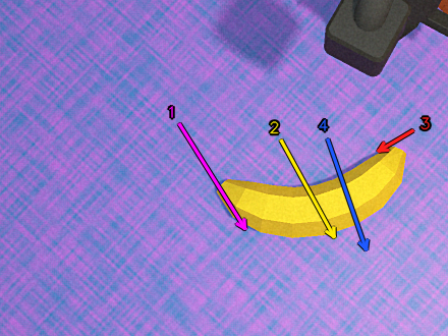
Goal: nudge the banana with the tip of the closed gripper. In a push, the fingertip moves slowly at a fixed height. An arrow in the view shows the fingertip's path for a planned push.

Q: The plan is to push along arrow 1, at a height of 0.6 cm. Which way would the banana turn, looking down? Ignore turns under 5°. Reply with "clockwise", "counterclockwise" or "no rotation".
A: counterclockwise

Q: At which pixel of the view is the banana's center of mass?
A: [317, 200]

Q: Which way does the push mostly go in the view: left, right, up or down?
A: down

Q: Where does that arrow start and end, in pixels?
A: From [179, 124] to [245, 228]
